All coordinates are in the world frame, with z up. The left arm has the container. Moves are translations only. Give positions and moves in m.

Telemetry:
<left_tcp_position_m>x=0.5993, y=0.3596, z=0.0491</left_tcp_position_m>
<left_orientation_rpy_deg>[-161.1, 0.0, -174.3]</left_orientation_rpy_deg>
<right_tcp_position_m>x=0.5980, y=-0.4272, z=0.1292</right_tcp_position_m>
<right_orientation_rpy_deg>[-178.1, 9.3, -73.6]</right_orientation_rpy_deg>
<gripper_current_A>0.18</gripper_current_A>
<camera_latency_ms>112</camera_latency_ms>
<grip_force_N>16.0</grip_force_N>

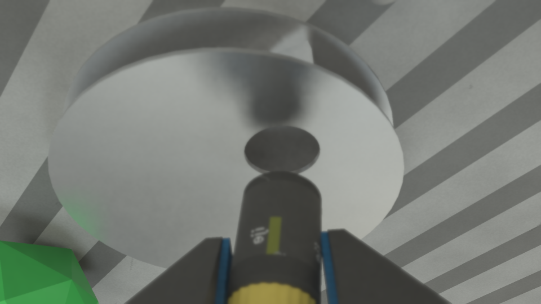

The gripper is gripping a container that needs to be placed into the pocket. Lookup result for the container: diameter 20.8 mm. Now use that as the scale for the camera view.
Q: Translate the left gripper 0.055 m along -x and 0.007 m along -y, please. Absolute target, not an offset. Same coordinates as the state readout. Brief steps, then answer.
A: Now at x=0.5993, y=0.3596, z=0.0491
Move by x=-0.0550, y=-0.0070, z=0.0000
x: 0.5993 - 0.0550 = 0.5443
y: 0.3596 - 0.0070 = 0.3526
z: 0.0491 + 0.0000 = 0.0491
So: x=0.5443, y=0.3526, z=0.0491

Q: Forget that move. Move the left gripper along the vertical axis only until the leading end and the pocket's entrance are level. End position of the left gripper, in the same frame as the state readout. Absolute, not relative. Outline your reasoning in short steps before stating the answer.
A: Now at x=0.5993, y=0.3596, z=0.0491
Move by x=0.0000, y=0.0000, z=-0.0149
x: 0.5993 + 0.0000 = 0.5993
y: 0.3596 + 0.0000 = 0.3596
z: 0.0491 - 0.0149 = 0.0342
So: x=0.5993, y=0.3596, z=0.0342
